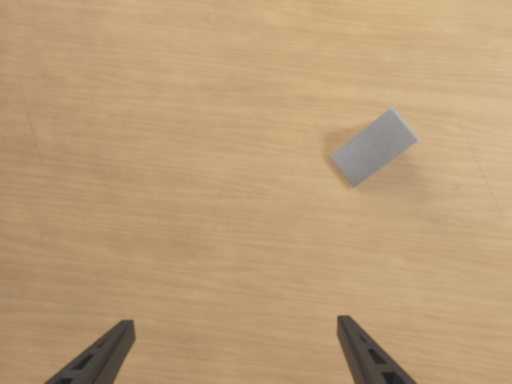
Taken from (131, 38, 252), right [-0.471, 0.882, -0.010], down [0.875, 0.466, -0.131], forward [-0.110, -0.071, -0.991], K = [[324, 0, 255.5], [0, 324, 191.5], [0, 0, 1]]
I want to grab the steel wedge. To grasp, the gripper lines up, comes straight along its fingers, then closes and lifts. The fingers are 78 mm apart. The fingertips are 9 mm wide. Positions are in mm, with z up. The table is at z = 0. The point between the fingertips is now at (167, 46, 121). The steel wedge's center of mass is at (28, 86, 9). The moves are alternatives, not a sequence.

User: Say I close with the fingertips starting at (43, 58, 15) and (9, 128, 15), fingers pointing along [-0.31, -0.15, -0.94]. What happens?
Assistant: It slips out of the fingers as they lift.

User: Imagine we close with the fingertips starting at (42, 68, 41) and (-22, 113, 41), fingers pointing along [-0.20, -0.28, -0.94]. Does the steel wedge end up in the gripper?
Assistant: No
